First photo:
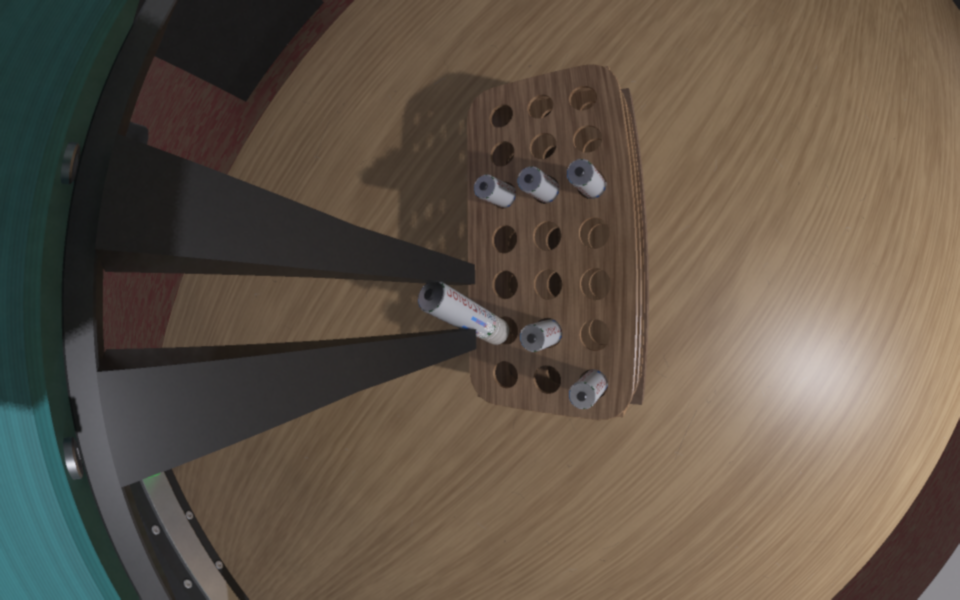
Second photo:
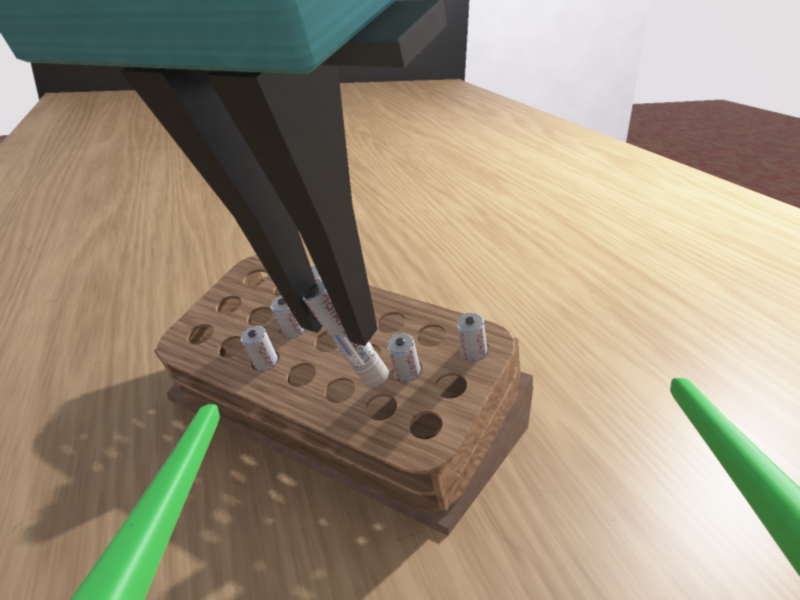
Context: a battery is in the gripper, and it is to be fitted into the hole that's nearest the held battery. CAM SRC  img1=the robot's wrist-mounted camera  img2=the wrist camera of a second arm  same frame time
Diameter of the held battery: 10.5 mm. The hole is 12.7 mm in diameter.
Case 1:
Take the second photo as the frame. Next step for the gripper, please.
Tilt the battery's tail end 14° right and 15° to the near side, pivoting on its leading end. Shift the battery 2 mm left and 3 mm to the near side. Then guide it straight in.

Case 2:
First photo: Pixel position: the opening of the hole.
(505, 330)

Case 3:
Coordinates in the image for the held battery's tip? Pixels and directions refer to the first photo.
(497, 332)

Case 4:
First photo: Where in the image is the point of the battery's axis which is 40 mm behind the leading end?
(438, 299)

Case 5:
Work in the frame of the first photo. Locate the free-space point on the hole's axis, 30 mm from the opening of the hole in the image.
(466, 339)

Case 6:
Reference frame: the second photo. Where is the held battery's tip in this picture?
(376, 378)

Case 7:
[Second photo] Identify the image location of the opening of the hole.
(381, 406)

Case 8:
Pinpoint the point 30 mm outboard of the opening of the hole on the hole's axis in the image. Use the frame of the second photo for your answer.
(365, 356)

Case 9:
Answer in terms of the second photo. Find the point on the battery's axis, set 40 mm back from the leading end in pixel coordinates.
(321, 298)

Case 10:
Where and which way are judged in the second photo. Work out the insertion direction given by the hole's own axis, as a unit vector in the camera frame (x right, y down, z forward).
[0.17, 0.71, 0.69]

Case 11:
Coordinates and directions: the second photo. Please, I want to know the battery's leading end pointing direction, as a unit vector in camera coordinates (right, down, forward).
[0.46, 0.75, 0.47]

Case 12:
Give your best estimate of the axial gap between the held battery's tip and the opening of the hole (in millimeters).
13 mm

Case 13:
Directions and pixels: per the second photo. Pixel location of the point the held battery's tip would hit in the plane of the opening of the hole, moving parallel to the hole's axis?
(383, 399)

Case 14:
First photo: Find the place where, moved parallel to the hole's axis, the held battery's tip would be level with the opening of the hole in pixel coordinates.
(512, 328)
